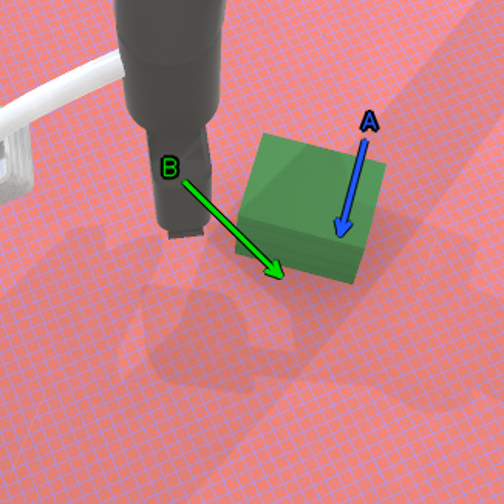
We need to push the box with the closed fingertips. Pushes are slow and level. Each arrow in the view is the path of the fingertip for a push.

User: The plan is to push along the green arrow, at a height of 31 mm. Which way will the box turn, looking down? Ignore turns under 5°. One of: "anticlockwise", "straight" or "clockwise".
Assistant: anticlockwise
